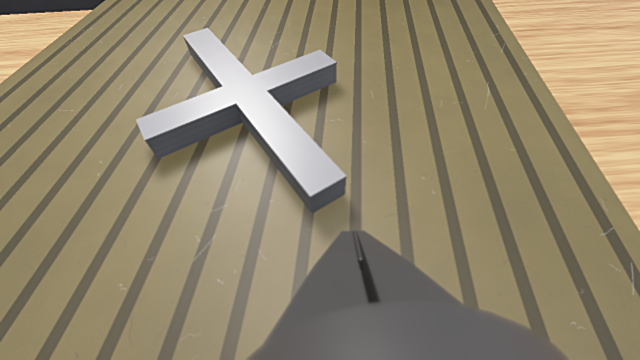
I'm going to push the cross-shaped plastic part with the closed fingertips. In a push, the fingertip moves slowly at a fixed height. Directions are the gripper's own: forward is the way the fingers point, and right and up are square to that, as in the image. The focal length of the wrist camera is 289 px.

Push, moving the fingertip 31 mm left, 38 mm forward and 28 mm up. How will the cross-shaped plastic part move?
It slides along with almost no turn.
